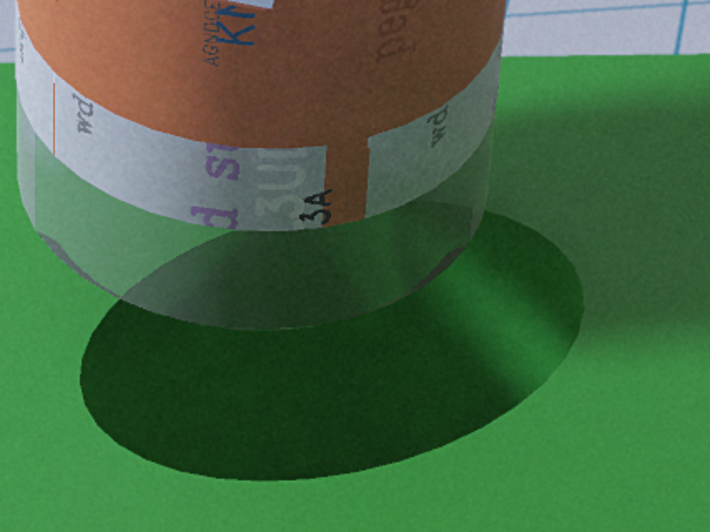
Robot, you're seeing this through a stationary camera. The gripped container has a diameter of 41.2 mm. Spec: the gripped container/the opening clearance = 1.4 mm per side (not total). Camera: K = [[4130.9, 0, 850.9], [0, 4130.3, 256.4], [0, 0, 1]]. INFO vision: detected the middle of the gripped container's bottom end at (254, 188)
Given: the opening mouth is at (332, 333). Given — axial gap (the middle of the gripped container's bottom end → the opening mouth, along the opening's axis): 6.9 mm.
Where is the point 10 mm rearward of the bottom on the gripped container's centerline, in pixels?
(258, 101)

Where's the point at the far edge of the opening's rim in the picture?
(305, 209)

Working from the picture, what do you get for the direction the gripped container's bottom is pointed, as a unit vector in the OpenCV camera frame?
[-0.13, 0.75, 0.65]

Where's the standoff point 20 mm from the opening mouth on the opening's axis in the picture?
(291, 135)

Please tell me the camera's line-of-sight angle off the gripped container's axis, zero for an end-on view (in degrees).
49 deg

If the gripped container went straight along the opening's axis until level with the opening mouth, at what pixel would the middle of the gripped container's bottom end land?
(268, 253)

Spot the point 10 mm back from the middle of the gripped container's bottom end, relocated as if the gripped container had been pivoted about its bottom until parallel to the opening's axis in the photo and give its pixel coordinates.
(233, 90)

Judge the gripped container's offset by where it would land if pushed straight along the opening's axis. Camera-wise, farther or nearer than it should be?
Farther

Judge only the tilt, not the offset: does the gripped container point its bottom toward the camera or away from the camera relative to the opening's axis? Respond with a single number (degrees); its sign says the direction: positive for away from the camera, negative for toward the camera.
12

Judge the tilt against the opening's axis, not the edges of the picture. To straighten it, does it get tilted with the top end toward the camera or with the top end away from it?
Top away

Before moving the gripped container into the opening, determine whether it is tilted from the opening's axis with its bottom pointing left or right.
Left

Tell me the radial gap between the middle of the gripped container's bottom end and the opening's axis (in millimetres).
16.1 mm
